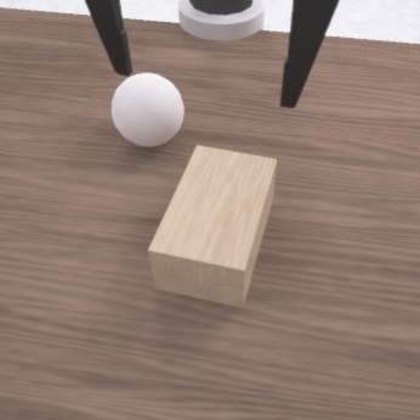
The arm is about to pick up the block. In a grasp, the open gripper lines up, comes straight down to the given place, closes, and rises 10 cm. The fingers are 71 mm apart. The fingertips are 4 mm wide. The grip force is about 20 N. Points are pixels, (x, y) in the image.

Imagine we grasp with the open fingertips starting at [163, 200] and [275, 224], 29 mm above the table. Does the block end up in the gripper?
Yes.
